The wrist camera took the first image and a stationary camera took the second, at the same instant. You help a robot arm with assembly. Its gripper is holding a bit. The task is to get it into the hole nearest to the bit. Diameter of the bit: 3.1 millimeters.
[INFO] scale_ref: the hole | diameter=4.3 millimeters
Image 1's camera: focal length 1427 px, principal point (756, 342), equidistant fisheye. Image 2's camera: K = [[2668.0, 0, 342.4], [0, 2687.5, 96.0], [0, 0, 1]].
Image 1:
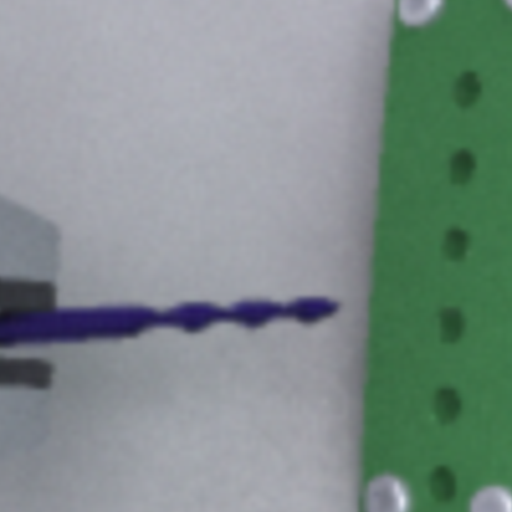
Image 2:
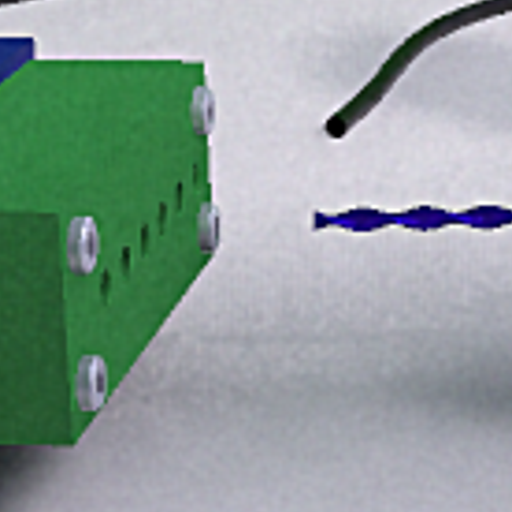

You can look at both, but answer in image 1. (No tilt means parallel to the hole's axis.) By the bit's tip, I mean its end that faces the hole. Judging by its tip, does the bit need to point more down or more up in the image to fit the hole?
down
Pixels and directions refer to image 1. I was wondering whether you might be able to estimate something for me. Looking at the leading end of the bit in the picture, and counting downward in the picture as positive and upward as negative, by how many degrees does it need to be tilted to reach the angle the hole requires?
+7°
